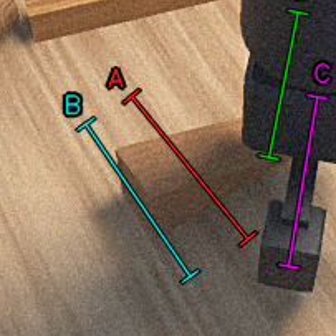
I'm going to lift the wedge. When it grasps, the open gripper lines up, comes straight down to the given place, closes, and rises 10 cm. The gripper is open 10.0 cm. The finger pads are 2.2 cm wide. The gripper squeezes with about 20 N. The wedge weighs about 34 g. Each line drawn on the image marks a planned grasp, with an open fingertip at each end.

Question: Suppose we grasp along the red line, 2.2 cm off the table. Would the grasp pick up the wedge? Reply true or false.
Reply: true
